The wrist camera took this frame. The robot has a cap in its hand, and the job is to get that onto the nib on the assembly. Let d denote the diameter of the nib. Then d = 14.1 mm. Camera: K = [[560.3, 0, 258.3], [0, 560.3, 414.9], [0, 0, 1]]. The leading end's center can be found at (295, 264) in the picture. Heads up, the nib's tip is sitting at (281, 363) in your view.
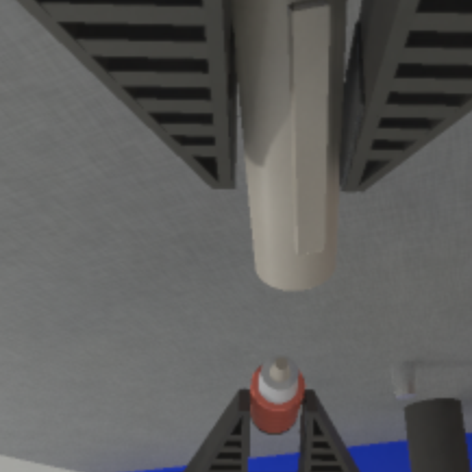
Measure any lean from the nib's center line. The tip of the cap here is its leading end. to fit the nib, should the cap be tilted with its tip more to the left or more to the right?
left

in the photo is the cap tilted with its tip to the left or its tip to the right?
right

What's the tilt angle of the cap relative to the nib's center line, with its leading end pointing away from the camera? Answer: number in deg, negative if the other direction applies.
-19

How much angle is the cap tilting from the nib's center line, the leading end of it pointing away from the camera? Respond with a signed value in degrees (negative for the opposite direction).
-19
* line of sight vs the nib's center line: 23°
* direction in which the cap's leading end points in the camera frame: [0.07, 0.60, 0.79]
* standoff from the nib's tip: 58.0 mm
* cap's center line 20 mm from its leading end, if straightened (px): (304, 206)
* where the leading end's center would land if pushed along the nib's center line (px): (280, 363)
